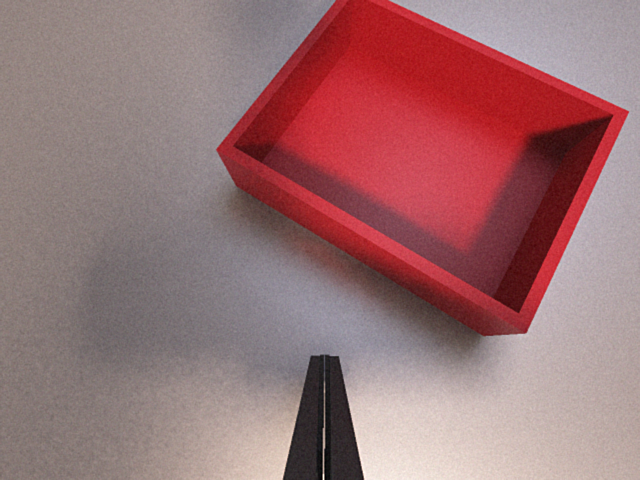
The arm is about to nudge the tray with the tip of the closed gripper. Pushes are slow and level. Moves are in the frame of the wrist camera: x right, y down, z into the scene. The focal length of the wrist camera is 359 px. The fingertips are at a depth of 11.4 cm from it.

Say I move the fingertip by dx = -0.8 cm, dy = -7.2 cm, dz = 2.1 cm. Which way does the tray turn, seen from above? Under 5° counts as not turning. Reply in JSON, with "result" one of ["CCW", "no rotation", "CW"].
{"result": "CW"}
